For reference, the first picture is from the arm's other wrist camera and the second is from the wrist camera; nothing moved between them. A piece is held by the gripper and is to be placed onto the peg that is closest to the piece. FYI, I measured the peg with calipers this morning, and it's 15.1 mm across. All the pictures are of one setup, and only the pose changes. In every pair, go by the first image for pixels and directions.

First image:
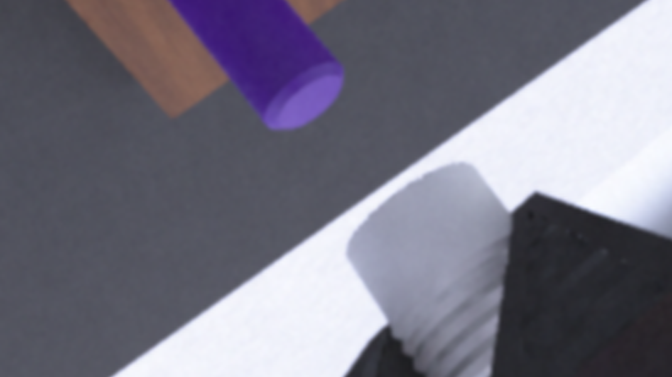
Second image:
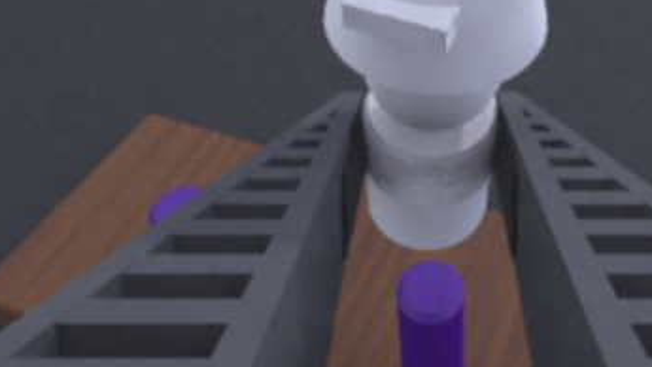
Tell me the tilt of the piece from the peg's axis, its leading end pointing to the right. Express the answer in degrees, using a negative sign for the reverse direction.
4
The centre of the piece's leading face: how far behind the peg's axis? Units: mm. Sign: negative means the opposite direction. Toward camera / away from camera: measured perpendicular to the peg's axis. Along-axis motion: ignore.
5
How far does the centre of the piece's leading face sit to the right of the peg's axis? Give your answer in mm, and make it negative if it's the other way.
1
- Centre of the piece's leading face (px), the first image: [411, 212]

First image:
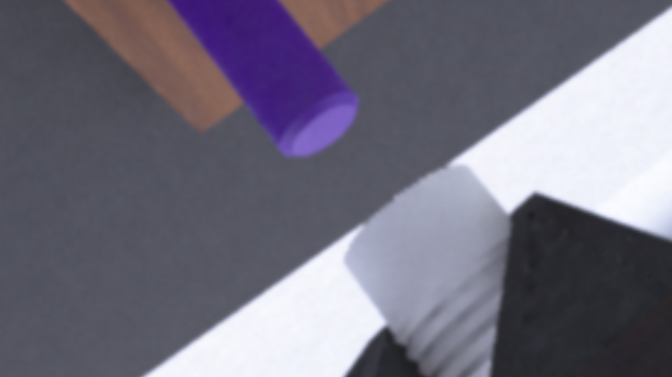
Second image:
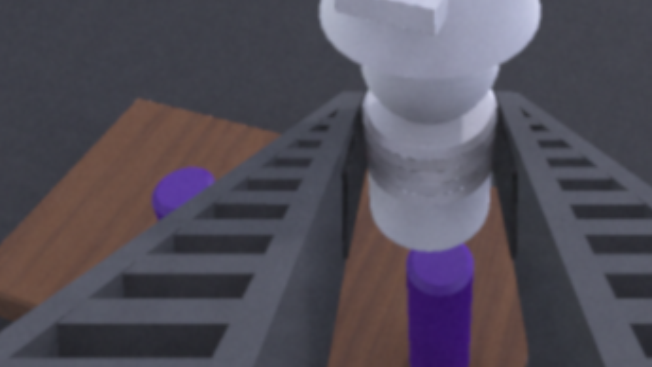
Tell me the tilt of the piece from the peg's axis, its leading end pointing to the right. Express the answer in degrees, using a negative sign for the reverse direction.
0
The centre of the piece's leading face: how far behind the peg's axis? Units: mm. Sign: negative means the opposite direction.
0
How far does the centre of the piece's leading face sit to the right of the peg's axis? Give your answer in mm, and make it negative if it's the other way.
2
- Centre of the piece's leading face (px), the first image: [407, 215]

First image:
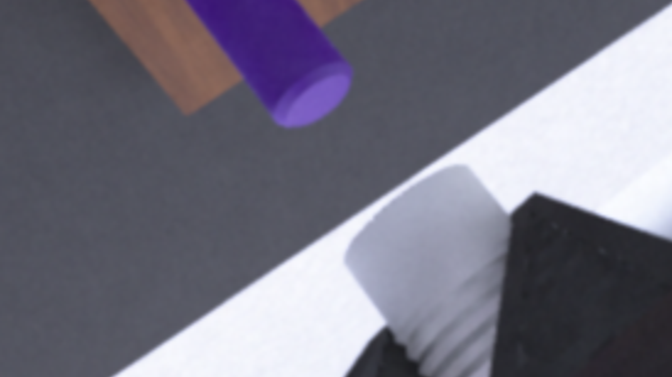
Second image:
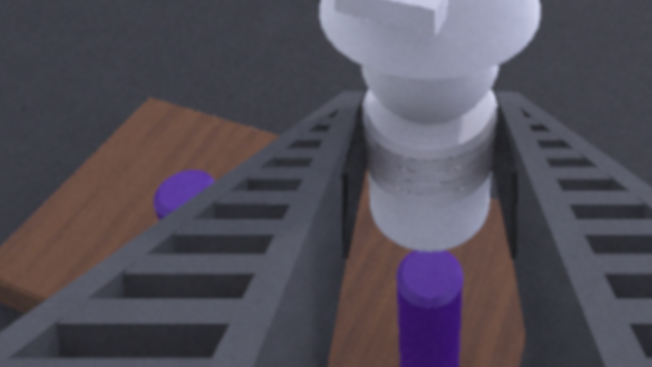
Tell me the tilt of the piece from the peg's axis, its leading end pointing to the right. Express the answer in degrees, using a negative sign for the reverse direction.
0
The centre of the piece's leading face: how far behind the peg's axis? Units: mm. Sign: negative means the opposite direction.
0
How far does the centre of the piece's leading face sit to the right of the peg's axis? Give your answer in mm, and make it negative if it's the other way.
0
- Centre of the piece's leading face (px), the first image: [407, 215]

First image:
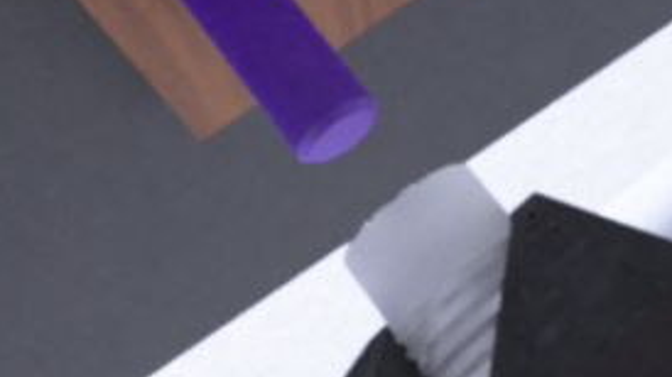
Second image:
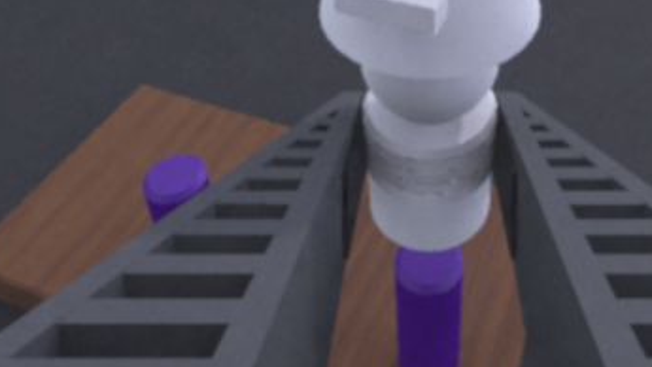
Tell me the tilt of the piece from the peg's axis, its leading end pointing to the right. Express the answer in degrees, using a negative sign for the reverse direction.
0
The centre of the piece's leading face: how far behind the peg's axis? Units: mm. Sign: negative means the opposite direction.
2
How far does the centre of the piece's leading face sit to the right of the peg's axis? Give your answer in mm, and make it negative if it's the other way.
0
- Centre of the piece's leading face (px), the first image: [407, 215]

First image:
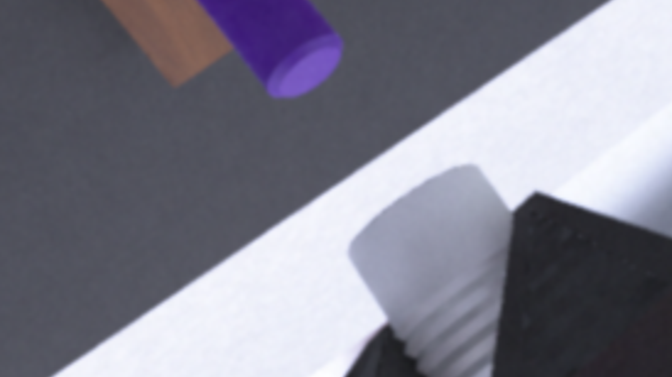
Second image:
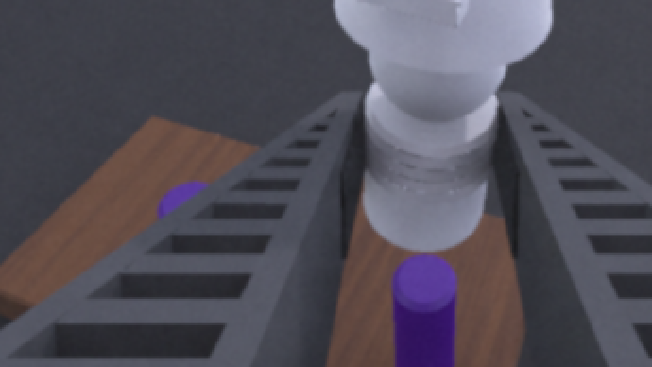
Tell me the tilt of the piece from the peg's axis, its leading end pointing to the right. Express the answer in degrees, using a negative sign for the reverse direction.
4
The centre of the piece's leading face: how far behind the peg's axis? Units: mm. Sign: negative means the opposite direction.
-4
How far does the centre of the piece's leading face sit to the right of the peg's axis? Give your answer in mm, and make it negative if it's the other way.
-1
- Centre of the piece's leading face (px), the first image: [413, 210]

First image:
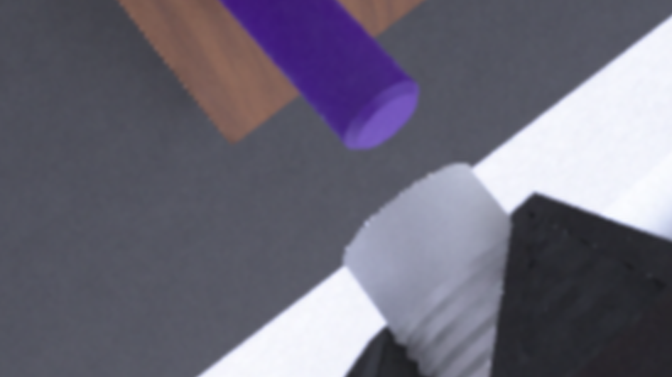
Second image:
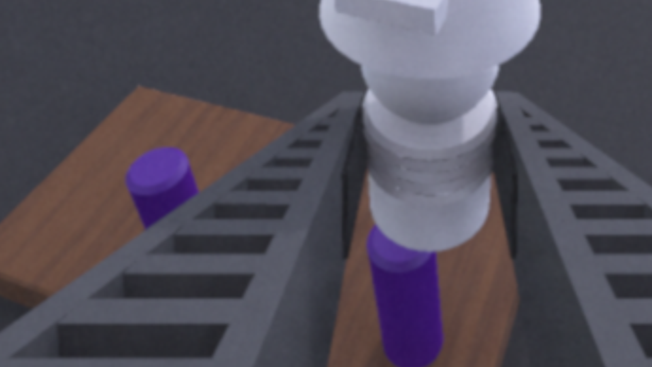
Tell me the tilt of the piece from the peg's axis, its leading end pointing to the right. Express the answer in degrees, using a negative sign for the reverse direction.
3
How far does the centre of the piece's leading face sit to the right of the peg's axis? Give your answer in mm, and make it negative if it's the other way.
-7
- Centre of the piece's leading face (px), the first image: [407, 215]
